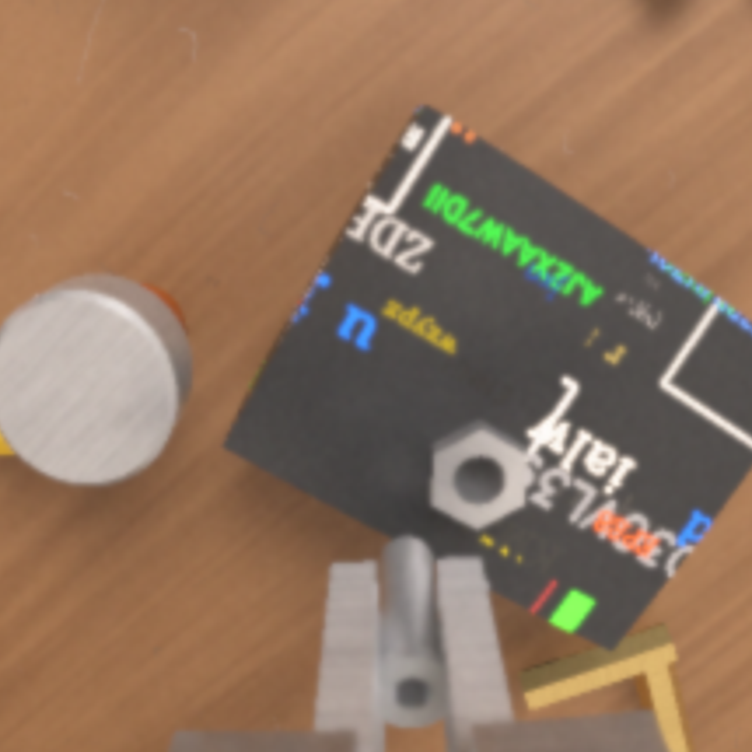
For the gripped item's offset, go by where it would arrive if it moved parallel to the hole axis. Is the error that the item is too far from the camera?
Yes

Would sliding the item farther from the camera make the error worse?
Yes

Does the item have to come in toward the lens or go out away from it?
in

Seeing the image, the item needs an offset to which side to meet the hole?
The right

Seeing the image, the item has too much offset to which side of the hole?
The left
